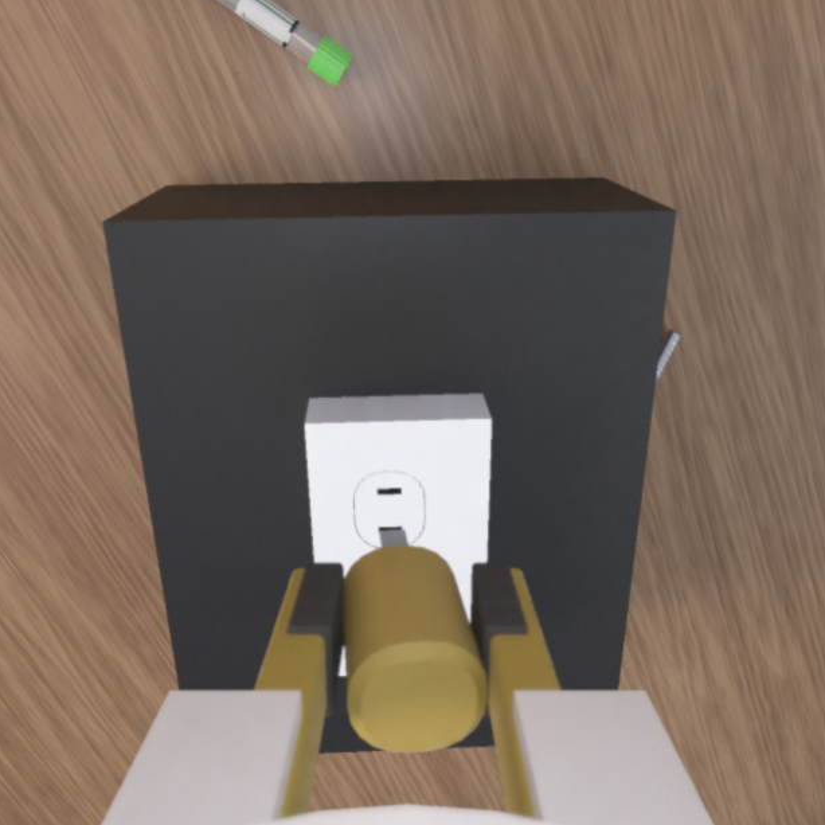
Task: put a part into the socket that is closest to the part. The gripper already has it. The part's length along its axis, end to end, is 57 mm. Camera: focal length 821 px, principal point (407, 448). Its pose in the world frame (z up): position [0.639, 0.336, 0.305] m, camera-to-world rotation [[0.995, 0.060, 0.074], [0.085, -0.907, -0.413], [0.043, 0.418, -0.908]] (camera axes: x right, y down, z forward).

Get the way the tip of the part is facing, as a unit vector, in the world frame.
[-0.05, -0.08, -1.00]
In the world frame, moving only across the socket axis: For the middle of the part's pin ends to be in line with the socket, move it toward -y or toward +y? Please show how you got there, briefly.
Move to the right ≈ -0.1 mm, along [0.99, 0.12, 0.00]
Move away from the viewer ≈ 8.2 mm, along [0.12, -0.99, 0.00]
y: -0.1 × 0.12 + 8.2 × -0.99 = -8.1 mm
So: -y
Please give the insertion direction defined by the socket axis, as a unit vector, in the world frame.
[0.00, 0.00, -1.00]
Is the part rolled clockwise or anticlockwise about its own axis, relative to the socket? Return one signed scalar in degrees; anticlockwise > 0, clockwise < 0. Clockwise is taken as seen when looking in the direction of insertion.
-1
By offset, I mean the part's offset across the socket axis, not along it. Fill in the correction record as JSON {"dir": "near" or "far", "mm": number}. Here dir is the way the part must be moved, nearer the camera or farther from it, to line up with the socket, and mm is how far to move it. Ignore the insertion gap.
{"dir": "far", "mm": 8.2}
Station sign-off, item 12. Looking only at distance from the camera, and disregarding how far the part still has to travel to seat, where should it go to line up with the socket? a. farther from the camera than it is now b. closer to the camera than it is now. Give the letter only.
a
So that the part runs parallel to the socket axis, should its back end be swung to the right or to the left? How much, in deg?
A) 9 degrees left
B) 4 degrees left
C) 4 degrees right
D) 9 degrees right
B
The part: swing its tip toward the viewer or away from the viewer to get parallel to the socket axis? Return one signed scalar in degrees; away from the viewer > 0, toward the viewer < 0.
-4
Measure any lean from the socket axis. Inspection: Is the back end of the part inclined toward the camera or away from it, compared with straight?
The back end is inclined 4° toward the camera.
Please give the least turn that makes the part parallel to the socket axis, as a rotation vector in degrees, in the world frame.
[4, -3, 0]
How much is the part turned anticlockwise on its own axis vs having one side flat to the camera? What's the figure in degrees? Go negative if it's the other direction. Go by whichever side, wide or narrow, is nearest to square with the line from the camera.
-8
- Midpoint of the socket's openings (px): (389, 510)
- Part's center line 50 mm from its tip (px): (415, 681)
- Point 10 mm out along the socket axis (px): (390, 528)
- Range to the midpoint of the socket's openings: 23.9 cm
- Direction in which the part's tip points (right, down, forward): [-0.10, -0.35, 0.93]
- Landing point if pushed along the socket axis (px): (388, 485)
